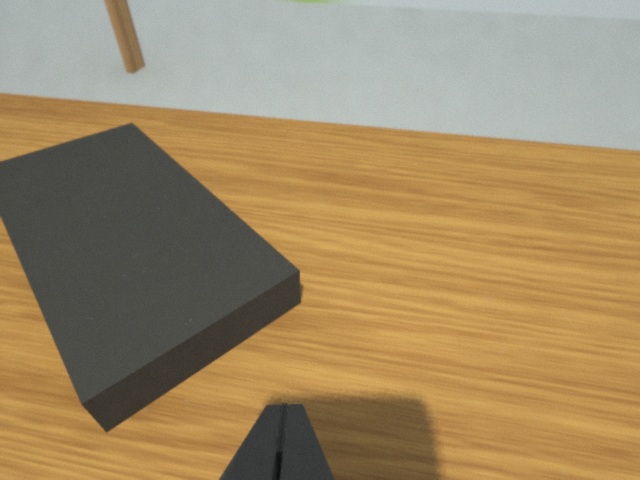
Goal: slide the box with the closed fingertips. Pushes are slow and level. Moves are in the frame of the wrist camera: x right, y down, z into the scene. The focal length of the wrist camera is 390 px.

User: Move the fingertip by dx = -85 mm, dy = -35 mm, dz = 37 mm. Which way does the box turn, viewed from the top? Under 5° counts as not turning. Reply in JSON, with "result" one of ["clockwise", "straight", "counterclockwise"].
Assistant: {"result": "clockwise"}

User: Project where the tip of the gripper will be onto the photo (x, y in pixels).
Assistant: (115, 311)

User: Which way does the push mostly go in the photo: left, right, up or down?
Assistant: left

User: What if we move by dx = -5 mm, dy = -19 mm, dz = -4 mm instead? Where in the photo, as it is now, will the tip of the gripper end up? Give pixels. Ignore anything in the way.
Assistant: (270, 372)

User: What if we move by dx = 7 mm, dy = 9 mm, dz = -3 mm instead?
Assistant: (301, 447)

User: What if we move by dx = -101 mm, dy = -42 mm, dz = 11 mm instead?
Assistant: (42, 305)

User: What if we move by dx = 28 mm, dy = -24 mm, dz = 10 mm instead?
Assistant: (355, 349)
